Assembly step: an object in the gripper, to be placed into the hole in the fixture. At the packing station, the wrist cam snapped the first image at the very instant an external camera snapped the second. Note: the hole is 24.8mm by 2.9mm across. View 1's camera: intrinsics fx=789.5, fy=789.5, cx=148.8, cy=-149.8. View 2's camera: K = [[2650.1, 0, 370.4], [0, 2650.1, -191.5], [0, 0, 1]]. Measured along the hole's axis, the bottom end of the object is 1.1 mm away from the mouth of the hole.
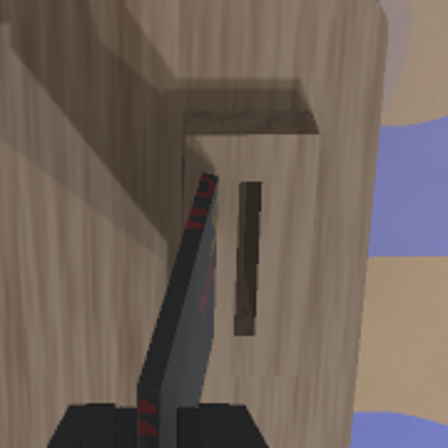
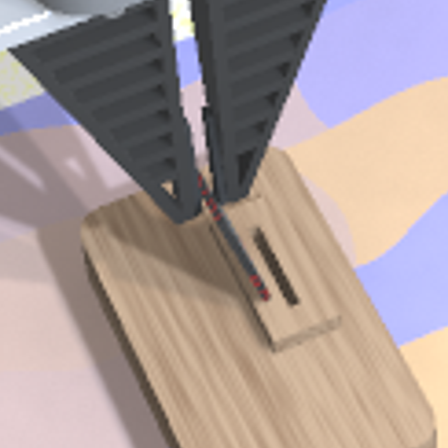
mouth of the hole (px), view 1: (247, 261)
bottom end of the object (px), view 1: (208, 255)
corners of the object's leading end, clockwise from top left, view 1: (202, 171), (218, 174), (214, 335), (198, 332)
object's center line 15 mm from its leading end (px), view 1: (184, 348)
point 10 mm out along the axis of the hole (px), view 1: (258, 326)
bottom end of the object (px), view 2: (248, 264)
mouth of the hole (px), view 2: (273, 265)
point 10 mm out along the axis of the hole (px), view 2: (271, 239)
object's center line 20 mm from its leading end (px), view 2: (220, 217)
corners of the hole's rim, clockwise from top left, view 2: (247, 228), (258, 224), (300, 302), (289, 307)
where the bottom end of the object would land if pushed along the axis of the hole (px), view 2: (249, 267)
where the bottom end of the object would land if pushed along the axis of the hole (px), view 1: (207, 249)

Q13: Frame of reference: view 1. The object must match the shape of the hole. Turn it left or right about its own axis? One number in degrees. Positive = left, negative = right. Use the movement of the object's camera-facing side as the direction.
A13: 0

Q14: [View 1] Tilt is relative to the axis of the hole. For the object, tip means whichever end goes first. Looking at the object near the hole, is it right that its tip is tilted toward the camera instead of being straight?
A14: No

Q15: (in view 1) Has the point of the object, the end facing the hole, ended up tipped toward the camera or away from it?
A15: Away from it

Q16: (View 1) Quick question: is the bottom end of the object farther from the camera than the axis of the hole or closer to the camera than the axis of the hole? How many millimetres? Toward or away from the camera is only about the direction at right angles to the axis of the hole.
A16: 2.8 mm closer

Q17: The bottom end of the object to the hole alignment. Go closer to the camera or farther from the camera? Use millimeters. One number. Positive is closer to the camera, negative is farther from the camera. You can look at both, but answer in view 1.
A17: -2.8

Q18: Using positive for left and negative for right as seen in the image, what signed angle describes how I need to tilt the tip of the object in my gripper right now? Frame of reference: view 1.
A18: 14°

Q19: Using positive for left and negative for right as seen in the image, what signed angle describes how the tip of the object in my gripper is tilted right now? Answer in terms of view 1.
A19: -14°

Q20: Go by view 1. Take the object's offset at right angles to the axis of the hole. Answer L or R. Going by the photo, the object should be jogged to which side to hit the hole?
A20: R

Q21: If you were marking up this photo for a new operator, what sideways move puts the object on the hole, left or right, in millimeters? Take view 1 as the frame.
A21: Right, 4.9 mm

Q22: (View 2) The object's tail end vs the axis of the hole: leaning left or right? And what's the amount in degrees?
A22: 15° left

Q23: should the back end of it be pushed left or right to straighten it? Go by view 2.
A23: right
